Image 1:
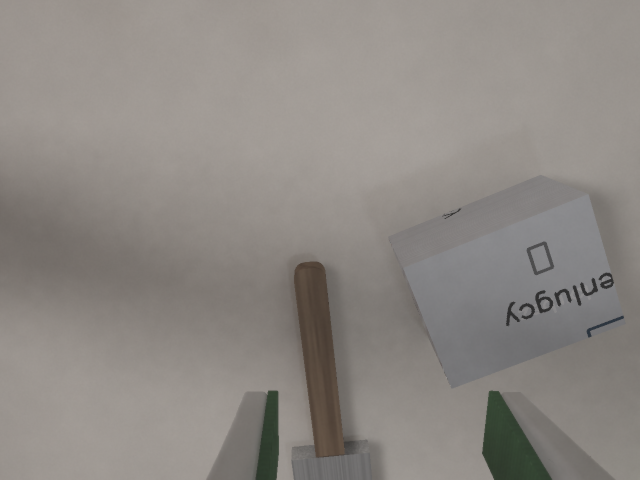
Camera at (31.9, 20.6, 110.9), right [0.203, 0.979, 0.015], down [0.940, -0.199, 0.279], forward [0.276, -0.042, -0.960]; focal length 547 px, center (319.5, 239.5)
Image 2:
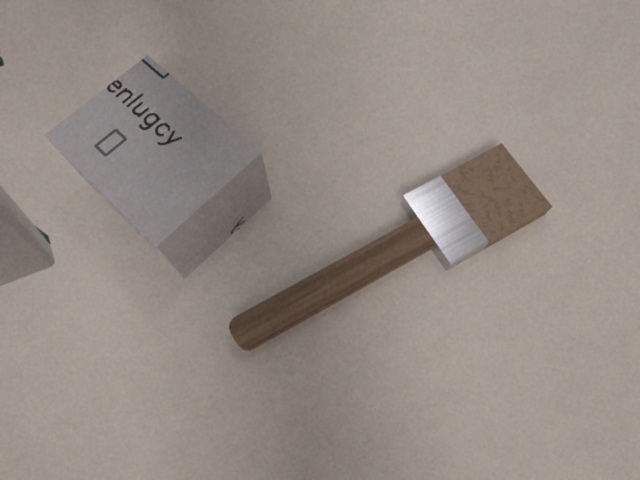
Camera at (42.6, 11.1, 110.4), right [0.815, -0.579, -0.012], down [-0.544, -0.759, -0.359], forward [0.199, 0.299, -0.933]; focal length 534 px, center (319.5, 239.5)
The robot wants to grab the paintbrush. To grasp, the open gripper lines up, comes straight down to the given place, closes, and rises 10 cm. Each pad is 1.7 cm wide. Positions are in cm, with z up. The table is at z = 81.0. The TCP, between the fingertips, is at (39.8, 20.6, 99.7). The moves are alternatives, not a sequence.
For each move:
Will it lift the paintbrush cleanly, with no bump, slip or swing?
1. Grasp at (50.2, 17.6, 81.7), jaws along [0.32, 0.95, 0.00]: Yes.
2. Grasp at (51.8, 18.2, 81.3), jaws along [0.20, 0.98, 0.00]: Yes.
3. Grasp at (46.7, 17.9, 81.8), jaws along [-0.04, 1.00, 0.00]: Yes.
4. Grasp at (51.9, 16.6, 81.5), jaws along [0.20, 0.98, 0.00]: Yes.
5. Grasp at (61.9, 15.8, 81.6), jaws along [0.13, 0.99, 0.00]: No.
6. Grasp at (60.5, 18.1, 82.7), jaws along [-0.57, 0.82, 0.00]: No.
